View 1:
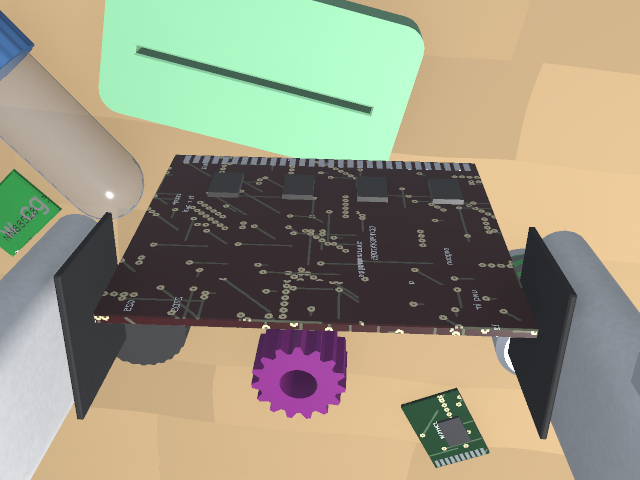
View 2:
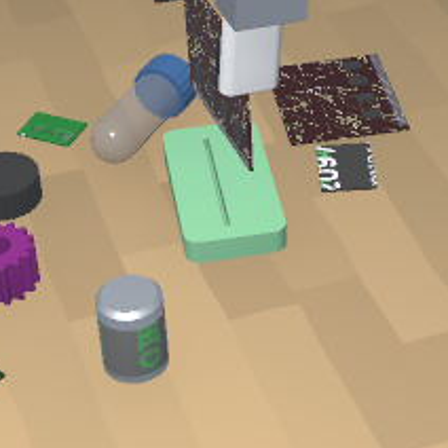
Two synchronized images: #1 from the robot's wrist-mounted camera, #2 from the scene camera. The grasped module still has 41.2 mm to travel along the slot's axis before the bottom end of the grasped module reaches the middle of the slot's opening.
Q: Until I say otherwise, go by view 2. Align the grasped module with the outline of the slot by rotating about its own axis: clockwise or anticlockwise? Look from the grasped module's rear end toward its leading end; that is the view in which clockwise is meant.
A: clockwise
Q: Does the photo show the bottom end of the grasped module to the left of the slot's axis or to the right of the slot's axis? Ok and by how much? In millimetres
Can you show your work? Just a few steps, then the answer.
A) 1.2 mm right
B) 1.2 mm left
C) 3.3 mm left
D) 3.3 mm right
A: Leading end at (221, 127), slot at (216, 179)
Gap along the axis ≈ 41.2 mm
Pushed straight in, it lands at (226, 208)
Its miss has a component of 8.0 px to the right
Scale that way ≈ 2.39 px/mm
Offset = 8.0 / 2.39 = 3.3 mm
Answer: D
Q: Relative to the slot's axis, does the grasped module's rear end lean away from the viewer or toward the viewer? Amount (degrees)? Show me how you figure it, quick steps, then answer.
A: If it were straight, the grasped module would be seen about 55° from end-on
It's seen about 53° from end-on
Its rear end leans 55 - 53 = 2° toward the viewer, so its leading end points away from the viewer
Answer: toward, 2°
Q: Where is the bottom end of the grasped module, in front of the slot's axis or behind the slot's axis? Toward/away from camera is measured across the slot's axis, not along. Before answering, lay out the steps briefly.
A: View 2: leading end at (221, 127), slot at (216, 179)
View 1: leading end at (324, 162), slot at (254, 80)
Let g be the gap along the axis, d the offset away from view 2's camera, and s the offset to the right in view 2
s ≈ 3.3 mm
In view 2 it looks 20.6 mm out along the axis: 0.8 g + 0.6 d = 20.6
In view 1 it looks 20.2 mm across the axis (right is positive): -0.99 d - 0.11 s = 20.2
Solving: g = 41.3 mm, d = -20.8 mm
Answer: in front
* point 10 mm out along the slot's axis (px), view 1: (249, 93)
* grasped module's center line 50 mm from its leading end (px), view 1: (315, 306)
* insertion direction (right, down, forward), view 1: [0.06, -0.51, 0.86]
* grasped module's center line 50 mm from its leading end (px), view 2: (213, 21)
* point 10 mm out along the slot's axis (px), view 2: (214, 160)
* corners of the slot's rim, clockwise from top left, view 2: (203, 138), (208, 137), (229, 223), (225, 224)
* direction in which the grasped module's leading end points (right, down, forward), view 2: [0.03, 0.79, 0.61]
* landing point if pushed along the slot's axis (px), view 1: (332, 97)
